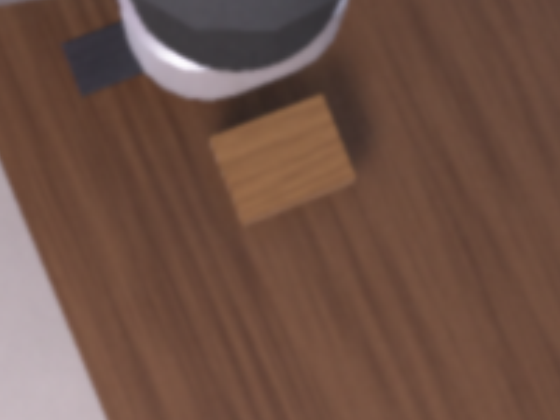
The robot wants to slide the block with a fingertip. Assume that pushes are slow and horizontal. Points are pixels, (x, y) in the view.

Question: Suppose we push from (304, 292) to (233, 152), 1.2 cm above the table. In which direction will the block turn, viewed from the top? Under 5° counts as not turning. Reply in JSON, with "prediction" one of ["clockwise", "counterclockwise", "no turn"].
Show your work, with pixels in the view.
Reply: In the view, it goes mostly up.
The center of mass is at (282, 161).
The push's line passes left of the center of mass.
Pushing up, left of the center of mass, turns it clockwise.
Answer: {"prediction": "clockwise"}
